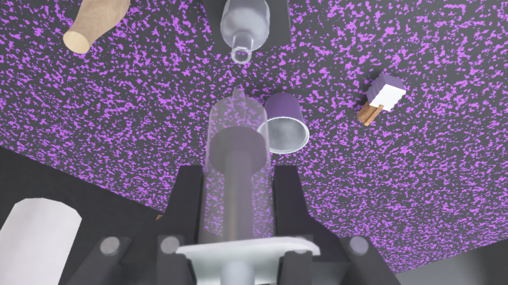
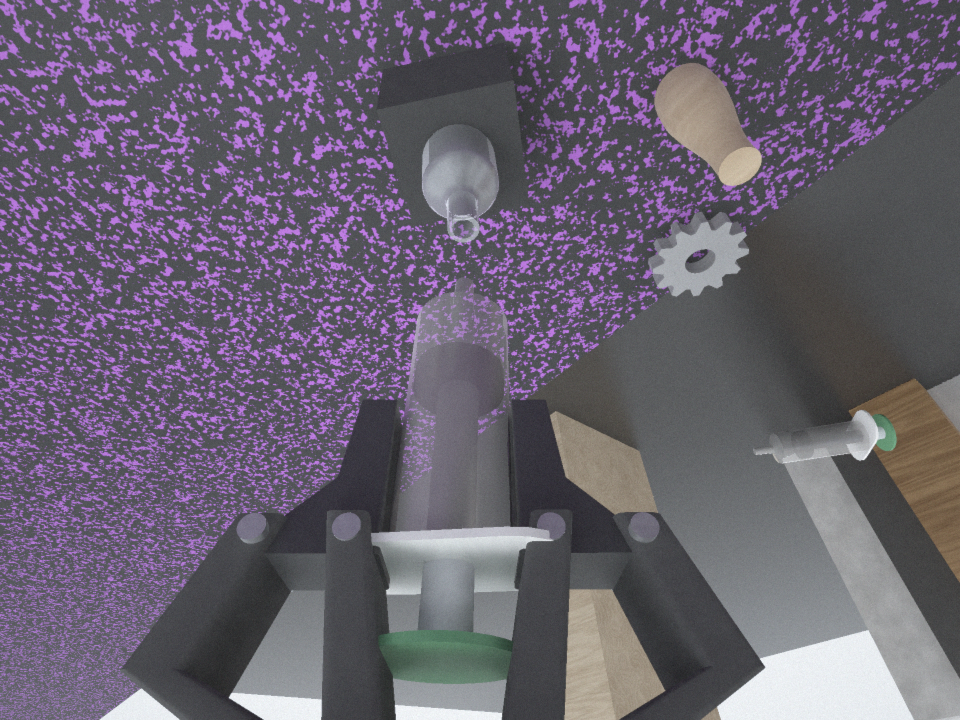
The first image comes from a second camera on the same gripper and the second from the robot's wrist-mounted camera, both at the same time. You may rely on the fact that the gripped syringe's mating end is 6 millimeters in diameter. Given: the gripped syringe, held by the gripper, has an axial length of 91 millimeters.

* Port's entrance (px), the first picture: [241, 55]
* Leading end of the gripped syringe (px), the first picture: [238, 92]
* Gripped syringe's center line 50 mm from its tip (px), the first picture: [238, 188]
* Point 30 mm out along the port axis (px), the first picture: [235, 94]
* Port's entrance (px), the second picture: [463, 229]
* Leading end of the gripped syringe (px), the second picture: [464, 284]
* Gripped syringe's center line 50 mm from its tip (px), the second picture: [455, 441]
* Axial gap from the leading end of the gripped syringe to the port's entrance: 27 mm
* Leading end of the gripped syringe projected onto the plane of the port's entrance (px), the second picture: [460, 226]
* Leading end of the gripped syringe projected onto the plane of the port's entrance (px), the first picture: [242, 57]
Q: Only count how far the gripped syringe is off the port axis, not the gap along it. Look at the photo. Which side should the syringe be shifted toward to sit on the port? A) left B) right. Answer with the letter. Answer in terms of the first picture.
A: A
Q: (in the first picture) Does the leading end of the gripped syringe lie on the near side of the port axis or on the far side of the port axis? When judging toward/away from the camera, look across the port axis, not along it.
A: Far side
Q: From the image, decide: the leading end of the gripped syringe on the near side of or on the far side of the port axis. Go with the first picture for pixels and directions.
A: Far side
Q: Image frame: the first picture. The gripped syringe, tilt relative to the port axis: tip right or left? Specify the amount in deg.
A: Left, 4 degrees
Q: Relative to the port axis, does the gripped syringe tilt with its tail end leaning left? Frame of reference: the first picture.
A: No
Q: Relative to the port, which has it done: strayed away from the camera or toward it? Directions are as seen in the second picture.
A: toward
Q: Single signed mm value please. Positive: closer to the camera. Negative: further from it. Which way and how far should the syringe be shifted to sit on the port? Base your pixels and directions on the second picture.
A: -1
